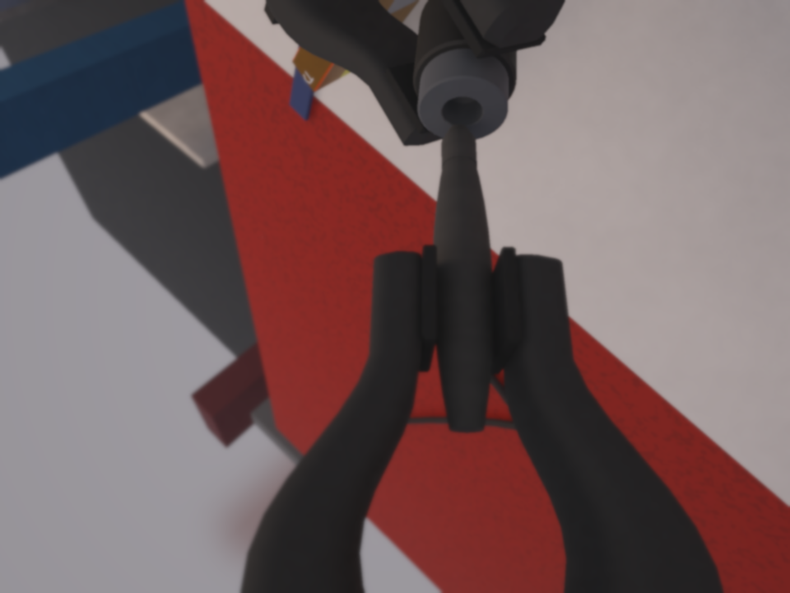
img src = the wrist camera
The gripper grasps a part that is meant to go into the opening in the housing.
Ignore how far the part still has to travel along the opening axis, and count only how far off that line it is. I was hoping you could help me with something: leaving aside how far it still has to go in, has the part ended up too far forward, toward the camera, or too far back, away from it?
back

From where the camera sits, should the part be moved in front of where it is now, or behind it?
in front

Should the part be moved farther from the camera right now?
No

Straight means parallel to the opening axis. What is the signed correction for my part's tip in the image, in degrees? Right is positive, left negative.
4°

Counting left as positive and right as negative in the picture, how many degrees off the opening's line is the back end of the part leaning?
-4°
